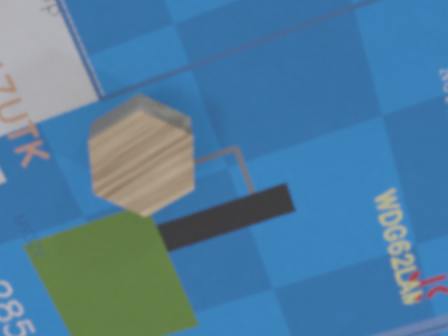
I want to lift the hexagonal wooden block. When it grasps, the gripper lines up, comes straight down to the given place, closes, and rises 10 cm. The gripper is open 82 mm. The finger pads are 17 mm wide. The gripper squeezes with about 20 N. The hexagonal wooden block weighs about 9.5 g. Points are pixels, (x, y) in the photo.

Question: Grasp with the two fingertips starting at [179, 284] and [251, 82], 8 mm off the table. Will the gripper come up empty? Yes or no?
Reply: Yes
